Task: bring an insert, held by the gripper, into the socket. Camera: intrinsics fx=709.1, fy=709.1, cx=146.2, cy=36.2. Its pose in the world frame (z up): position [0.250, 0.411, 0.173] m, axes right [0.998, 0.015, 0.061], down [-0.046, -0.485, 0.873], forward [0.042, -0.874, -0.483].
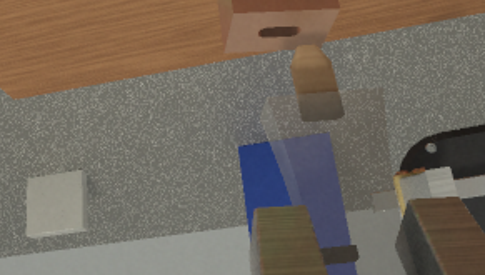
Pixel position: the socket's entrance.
(279, 31)
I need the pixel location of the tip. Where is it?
(306, 47)
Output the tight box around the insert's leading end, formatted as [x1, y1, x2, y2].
[296, 44, 316, 50]
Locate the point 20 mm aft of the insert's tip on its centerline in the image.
(328, 139)
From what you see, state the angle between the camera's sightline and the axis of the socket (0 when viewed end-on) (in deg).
62.0
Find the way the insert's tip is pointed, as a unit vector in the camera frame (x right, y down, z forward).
[-0.10, -0.86, 0.50]
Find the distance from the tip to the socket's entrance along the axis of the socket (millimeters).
4
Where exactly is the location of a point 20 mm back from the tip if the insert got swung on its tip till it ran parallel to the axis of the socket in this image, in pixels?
(324, 140)
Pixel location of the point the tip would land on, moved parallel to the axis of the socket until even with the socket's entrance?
(303, 32)
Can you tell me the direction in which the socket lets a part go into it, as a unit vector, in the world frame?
[0.00, 0.00, -1.00]
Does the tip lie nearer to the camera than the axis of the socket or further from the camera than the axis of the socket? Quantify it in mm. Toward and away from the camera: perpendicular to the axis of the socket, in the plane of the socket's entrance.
2 mm further
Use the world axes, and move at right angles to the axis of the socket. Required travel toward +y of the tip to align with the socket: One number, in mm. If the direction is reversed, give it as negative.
1
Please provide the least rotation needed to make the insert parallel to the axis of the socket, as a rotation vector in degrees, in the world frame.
[1, -2, 0]
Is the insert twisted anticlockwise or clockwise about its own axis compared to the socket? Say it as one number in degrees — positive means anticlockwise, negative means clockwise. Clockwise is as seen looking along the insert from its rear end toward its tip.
0.0
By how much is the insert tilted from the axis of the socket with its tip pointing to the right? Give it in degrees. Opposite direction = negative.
-2.3
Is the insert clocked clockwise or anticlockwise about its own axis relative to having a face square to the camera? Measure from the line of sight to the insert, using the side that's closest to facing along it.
clockwise
